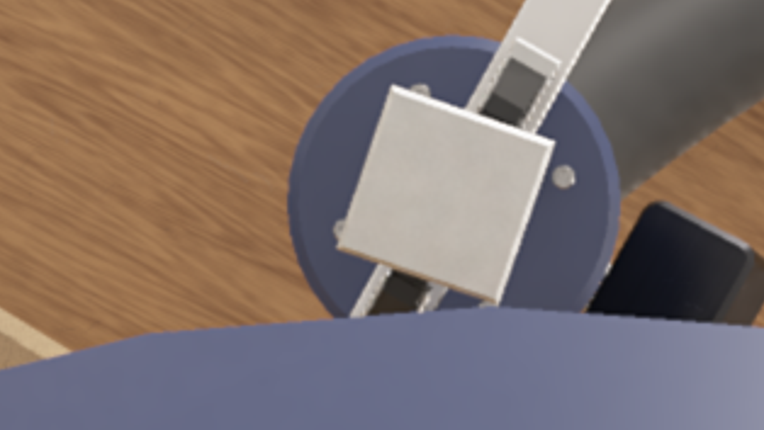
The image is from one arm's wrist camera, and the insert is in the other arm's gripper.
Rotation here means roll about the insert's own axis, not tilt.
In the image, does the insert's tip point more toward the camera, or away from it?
Toward

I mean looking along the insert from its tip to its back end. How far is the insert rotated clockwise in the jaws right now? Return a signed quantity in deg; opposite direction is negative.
-10.2
